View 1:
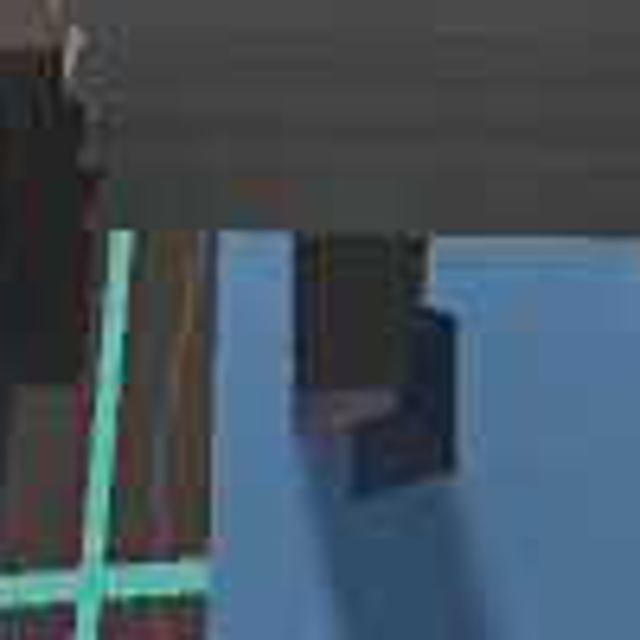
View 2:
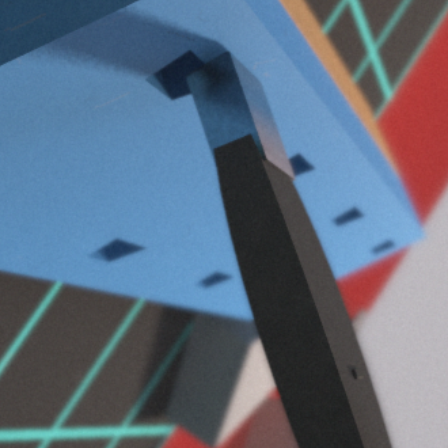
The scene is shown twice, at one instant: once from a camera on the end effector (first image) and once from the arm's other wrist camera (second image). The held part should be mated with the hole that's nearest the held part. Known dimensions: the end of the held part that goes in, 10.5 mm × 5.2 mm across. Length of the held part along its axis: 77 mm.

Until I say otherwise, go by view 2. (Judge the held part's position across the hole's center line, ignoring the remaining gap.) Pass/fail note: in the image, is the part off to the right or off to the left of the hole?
Off to the right

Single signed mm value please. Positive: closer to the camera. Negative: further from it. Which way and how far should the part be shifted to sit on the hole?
1.8

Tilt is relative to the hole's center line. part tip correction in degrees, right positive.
-3.4
